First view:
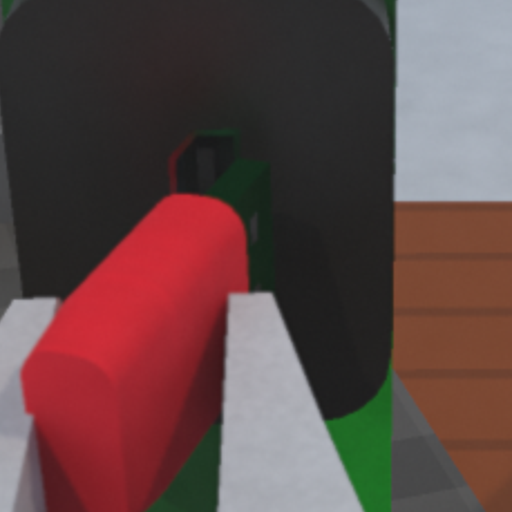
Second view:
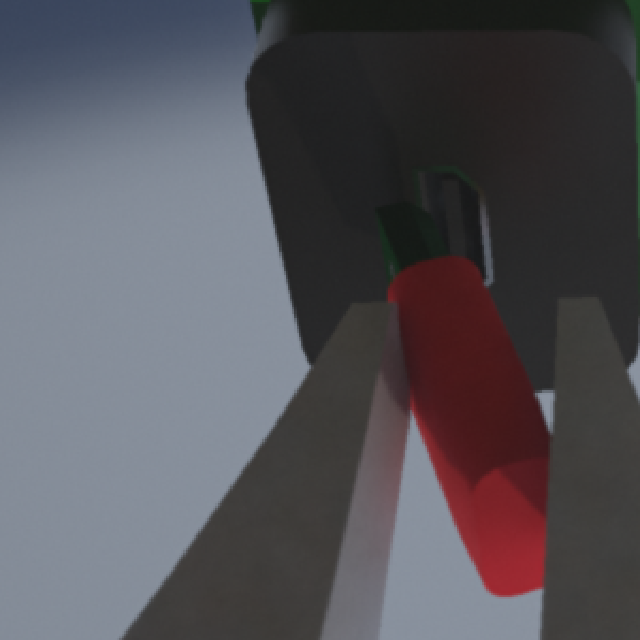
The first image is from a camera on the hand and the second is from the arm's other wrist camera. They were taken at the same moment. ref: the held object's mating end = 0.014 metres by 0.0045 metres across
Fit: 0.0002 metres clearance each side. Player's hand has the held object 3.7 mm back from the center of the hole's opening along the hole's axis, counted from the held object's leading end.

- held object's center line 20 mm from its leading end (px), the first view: (147, 360)
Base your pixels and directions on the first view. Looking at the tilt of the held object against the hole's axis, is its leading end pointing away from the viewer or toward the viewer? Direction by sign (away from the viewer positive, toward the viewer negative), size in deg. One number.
-2
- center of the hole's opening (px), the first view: (207, 214)
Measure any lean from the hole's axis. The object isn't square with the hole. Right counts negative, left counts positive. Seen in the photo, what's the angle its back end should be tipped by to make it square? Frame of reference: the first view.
-20°
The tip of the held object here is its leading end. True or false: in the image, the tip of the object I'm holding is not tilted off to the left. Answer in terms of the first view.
True
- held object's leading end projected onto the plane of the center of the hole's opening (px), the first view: (249, 216)
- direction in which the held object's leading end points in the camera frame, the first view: [0.29, -0.50, 0.82]
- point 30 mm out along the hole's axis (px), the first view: (188, 414)
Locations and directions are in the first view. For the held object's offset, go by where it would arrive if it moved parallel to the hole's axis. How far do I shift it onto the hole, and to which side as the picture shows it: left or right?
3 mm to the left
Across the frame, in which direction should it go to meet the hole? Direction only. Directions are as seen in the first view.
left
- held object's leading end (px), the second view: (411, 263)
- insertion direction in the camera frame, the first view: [-0.05, -0.51, 0.86]
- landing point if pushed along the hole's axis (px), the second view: (415, 235)
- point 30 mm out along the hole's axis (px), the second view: (426, 500)
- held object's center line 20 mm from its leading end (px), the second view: (478, 422)
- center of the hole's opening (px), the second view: (455, 236)
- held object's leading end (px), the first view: (248, 236)
